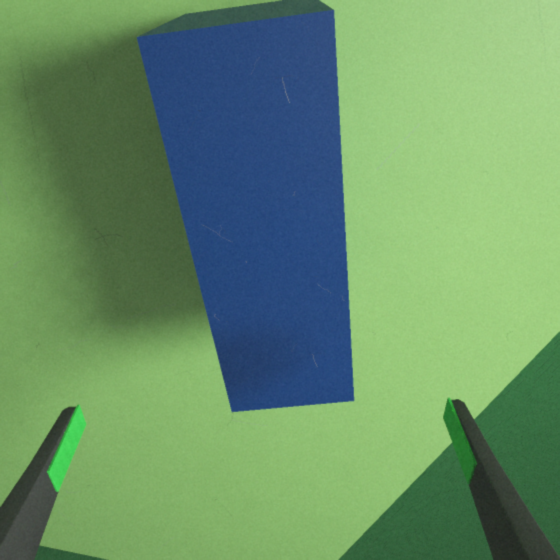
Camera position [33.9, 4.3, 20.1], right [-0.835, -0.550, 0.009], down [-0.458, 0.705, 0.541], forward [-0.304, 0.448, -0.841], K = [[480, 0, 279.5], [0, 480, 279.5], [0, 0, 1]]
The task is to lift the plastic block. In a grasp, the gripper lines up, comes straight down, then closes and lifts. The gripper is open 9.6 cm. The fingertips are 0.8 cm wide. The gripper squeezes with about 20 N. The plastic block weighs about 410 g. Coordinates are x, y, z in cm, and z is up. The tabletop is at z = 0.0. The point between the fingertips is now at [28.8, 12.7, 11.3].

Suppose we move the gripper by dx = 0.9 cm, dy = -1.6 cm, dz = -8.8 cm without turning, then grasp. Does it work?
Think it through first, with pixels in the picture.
Open fingertips: [150, 211] and [391, 207]
Their height above the table: 2.5 cm
Way in: clear.
The fingers overlap it by 4.9 cm from their tips.
Width at the pads: 4.7 cm
Once gripped, the pads press on it about 5° from head-on.
Weight: about 410 g
Center of mass: [271, 210], 0.5 cm horizontally from the middle of where it's gripped
The pads can hold that.
Answer: Yes

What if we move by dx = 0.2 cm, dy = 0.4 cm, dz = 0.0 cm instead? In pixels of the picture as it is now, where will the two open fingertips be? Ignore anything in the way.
[71, 421] and [428, 414]

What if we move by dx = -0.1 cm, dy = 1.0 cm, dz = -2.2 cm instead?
[97, 381] and [403, 375]

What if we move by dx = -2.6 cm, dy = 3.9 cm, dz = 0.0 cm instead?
[116, 515] and [418, 510]

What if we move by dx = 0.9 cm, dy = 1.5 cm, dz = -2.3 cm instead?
[62, 374] and [367, 368]
